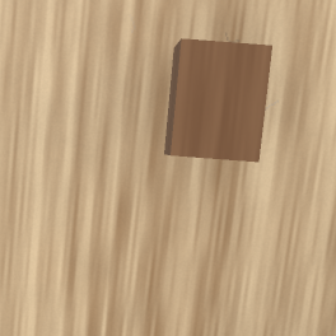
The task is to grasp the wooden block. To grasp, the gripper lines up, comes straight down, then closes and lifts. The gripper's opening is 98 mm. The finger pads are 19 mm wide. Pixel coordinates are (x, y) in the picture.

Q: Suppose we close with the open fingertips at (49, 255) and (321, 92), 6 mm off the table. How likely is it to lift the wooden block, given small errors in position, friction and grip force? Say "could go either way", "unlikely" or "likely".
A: unlikely
